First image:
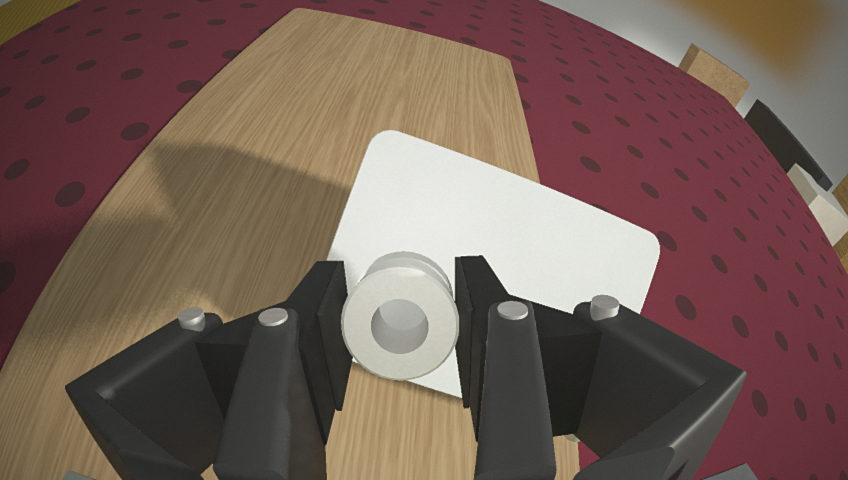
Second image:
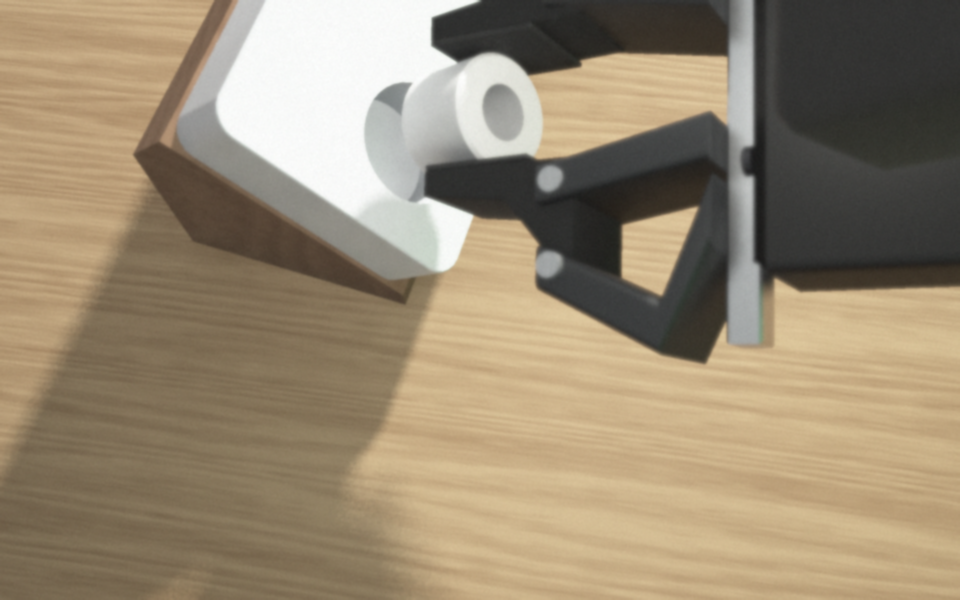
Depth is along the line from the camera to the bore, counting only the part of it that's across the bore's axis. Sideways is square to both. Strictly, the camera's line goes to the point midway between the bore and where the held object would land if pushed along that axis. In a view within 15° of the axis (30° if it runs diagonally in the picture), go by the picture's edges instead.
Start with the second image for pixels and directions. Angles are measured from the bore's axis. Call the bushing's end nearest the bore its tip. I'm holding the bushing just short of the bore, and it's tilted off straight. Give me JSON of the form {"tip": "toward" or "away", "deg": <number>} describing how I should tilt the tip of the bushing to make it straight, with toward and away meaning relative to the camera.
{"tip": "away", "deg": 2}
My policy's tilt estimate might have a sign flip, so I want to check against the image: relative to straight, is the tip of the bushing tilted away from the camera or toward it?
The tip is tilted toward the camera.
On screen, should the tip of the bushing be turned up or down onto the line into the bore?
down
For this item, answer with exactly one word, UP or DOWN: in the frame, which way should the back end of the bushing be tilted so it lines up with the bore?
UP
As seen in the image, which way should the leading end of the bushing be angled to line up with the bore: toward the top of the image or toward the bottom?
bottom
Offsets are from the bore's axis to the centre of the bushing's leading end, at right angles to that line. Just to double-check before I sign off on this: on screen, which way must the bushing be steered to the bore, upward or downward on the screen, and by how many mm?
Downward, 0.6 mm
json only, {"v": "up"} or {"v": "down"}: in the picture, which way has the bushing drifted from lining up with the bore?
{"v": "up"}
